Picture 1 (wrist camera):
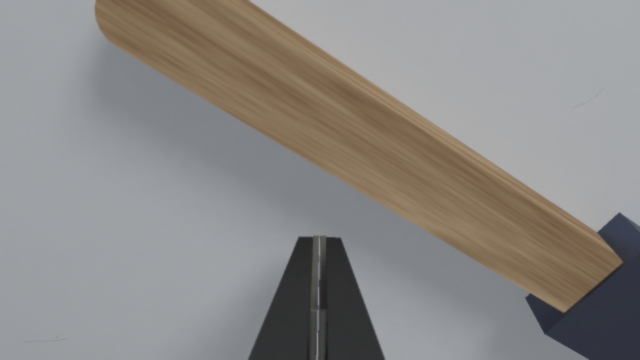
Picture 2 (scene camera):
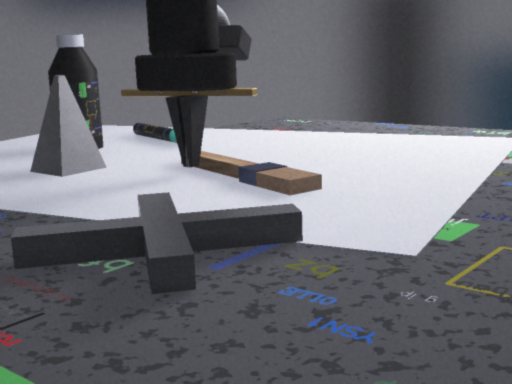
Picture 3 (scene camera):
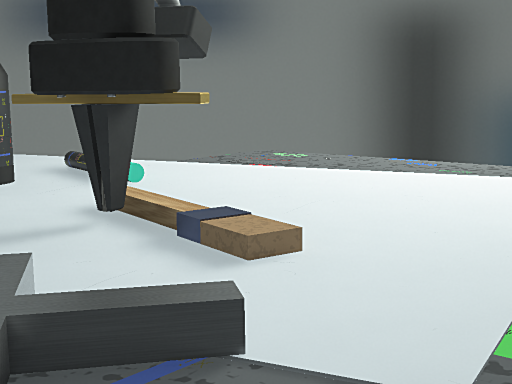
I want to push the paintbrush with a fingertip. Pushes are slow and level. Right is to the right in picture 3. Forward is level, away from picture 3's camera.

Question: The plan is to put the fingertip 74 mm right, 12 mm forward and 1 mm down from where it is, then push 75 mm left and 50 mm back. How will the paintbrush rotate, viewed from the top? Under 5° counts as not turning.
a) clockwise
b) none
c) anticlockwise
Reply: c
